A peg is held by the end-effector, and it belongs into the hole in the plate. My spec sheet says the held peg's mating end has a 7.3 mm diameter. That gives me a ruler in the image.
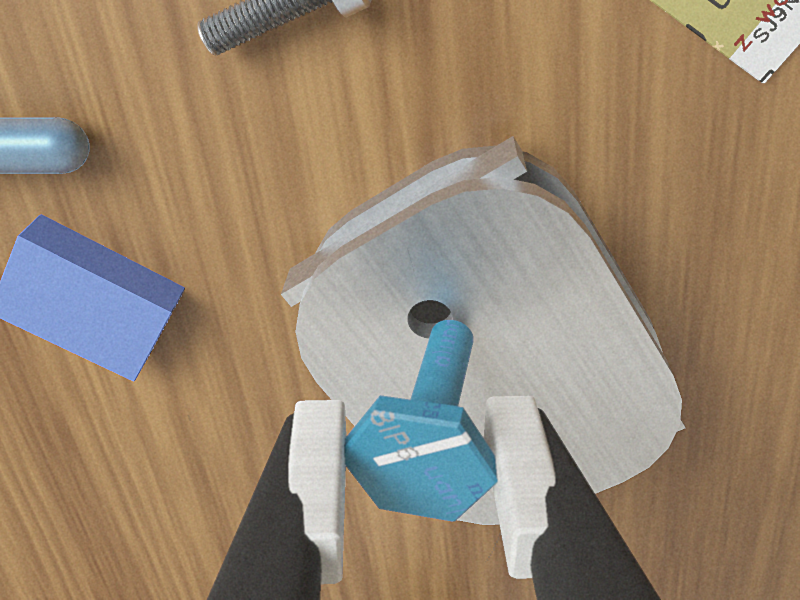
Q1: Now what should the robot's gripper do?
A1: Swing the peg's tail end 10° right and 5° towards the camera, pivoting on its tip. Move the peg 0.0038 m left and 0.0018 m towards the camera. Then slide it straight in.
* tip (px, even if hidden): (452, 335)
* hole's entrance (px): (430, 319)
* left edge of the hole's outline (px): (407, 319)
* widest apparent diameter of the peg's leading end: 37 px
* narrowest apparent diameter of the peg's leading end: 28 px
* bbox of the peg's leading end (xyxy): [434, 320, 470, 349]
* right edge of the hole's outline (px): (452, 319)
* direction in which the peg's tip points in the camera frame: [0.22, -0.57, 0.79]
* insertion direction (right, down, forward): [0.05, -0.52, 0.86]
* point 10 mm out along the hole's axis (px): (428, 353)
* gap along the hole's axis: 0.0021 m
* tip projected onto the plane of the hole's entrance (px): (452, 328)
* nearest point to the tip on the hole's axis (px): (429, 326)
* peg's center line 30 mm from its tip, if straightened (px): (454, 457)
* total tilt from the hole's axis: 11°
